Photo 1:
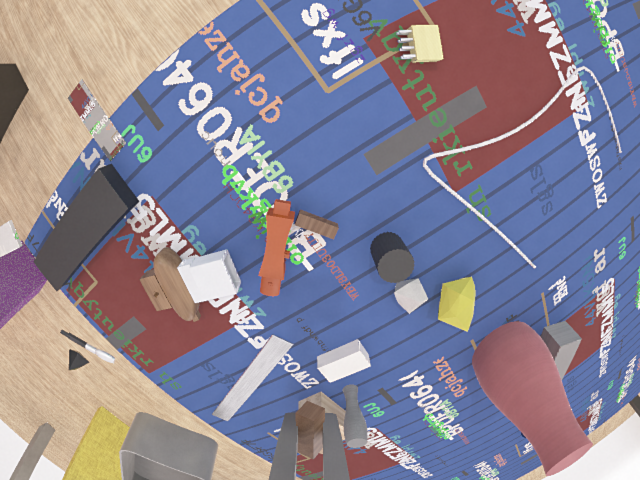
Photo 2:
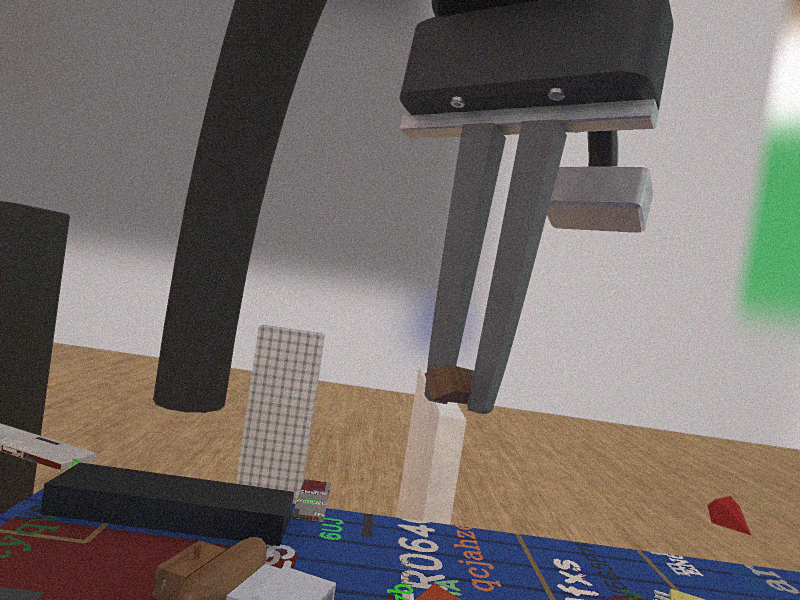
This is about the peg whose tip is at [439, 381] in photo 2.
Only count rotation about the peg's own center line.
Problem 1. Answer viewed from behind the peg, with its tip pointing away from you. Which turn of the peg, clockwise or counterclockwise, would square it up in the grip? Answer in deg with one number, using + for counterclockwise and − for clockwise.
31

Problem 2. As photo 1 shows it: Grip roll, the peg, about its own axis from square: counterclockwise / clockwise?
Clockwise

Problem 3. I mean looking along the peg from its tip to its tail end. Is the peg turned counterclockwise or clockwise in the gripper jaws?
Counterclockwise

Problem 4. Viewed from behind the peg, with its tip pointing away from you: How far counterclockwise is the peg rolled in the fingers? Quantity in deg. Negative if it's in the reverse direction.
-31
